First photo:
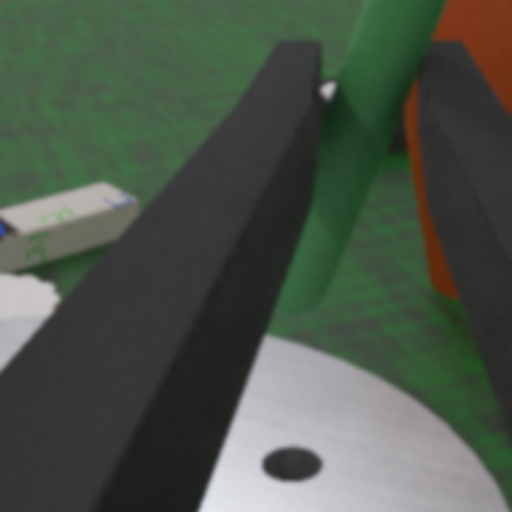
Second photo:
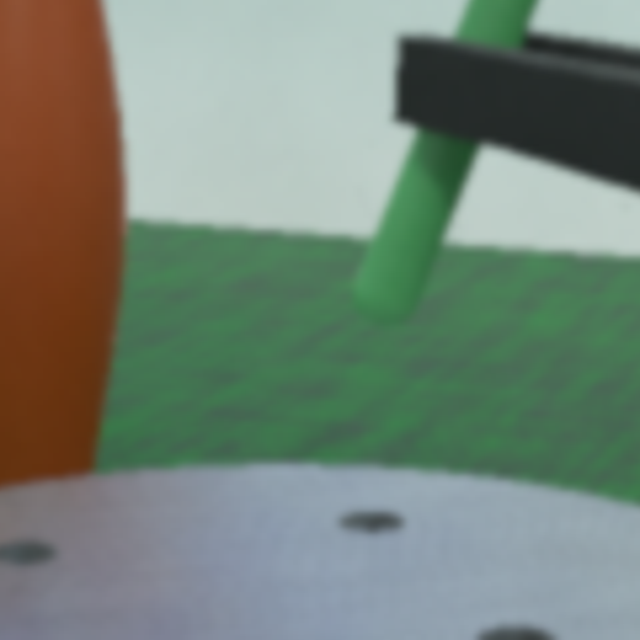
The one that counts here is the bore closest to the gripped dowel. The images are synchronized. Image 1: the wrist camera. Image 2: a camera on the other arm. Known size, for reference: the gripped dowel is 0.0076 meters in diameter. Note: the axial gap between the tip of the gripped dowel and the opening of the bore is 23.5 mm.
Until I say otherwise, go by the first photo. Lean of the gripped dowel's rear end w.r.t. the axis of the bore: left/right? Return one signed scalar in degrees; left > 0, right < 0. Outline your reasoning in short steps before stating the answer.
Bottom at (285, 308)
30 mm back along its center line: (368, 97)
If it were straight, that would be at (279, 63)
The difference has a component of 86.1 px right
At about 9.43 px/mm, that's 86.1 / 9.43 = 9.1 mm
Its rear end leans asin(9.1 / 30) = 18° that way, so its bottom points left
So: -18

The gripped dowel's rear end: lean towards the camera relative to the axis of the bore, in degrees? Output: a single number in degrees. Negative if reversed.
13
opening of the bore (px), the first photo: (291, 464)
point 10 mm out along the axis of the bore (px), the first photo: (289, 401)
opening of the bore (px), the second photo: (372, 521)
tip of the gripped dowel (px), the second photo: (373, 325)
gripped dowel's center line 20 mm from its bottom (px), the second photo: (439, 162)
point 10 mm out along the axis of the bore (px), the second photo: (373, 439)
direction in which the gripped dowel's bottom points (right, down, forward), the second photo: [-0.37, 0.93, 0.00]
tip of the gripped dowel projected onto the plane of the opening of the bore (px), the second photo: (371, 521)
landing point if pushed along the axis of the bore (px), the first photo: (291, 463)

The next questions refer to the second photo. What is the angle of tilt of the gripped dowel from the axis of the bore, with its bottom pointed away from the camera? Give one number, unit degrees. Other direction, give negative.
-6
